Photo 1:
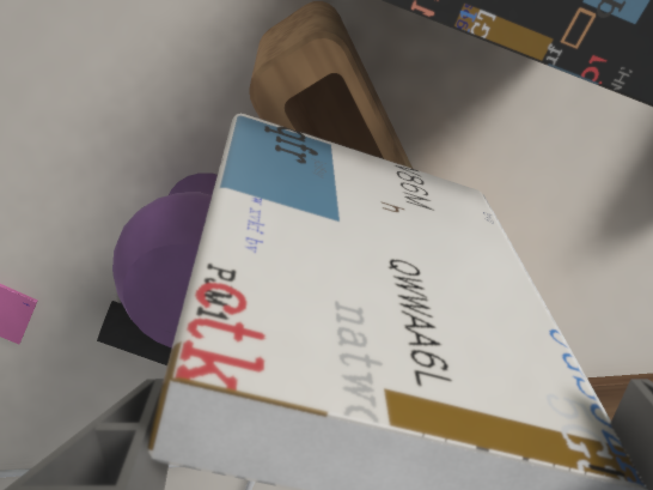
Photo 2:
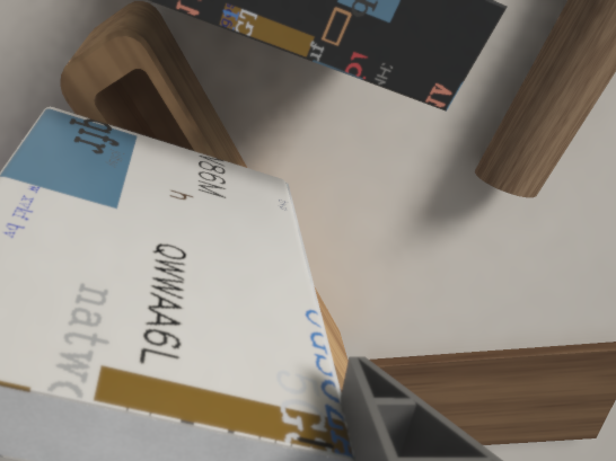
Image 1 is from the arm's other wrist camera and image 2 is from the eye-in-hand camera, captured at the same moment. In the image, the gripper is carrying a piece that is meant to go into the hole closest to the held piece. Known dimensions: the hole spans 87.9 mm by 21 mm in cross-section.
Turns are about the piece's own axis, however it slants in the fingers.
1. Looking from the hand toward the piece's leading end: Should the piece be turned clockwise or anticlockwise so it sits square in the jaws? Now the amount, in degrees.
anticlockwise, 18°
